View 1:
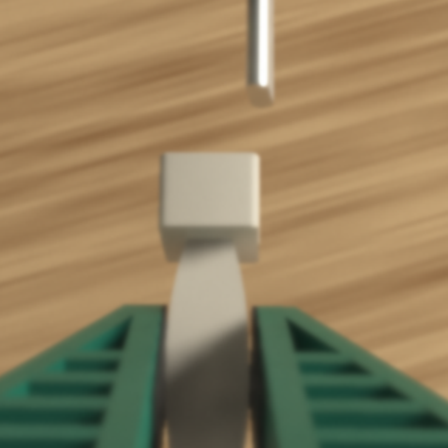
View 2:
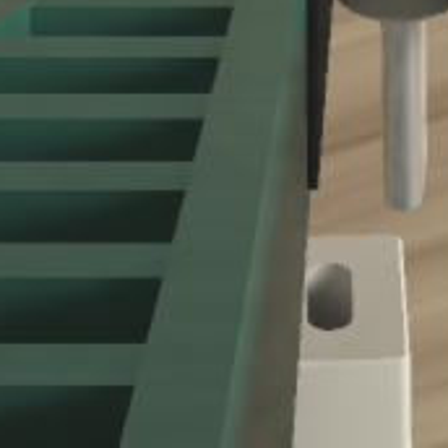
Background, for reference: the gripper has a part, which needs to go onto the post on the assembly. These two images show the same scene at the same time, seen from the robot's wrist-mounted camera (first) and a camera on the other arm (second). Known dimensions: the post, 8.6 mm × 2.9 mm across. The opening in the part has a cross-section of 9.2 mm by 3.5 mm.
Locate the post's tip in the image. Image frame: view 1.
[259, 96]

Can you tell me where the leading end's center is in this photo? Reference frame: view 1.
[211, 174]

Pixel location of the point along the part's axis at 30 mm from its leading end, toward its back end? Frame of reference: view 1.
[208, 414]

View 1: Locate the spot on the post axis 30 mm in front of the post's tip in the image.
[258, 329]

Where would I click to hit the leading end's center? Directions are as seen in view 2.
[329, 295]

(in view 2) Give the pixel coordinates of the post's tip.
[405, 180]

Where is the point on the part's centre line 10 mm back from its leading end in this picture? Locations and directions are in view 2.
[332, 404]

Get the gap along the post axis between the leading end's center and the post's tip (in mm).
10.3 mm

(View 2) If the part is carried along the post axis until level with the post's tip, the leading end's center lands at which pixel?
[326, 180]

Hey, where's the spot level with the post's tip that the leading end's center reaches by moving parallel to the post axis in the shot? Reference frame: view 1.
[212, 97]

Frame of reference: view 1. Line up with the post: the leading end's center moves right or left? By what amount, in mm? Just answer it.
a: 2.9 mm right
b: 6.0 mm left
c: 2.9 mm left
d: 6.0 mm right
d

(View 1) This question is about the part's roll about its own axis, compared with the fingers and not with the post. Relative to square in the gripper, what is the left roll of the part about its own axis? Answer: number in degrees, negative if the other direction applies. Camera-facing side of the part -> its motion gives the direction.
+2

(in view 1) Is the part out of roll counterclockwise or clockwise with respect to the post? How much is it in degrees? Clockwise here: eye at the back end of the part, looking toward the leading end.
Clockwise, 6 degrees

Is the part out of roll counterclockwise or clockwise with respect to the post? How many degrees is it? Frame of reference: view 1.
Clockwise, 6 degrees

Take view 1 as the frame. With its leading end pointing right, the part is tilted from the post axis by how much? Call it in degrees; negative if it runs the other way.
0

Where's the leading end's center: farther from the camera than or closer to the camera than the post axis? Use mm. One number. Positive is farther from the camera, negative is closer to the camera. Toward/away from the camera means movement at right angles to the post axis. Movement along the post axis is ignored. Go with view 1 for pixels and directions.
+0.5

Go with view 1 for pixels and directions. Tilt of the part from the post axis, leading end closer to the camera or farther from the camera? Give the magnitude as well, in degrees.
0 degrees

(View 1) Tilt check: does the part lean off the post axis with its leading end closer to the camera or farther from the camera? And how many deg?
0 degrees

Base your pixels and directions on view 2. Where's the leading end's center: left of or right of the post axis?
Left

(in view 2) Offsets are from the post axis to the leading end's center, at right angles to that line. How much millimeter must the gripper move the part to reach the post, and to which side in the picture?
6.0 mm to the right
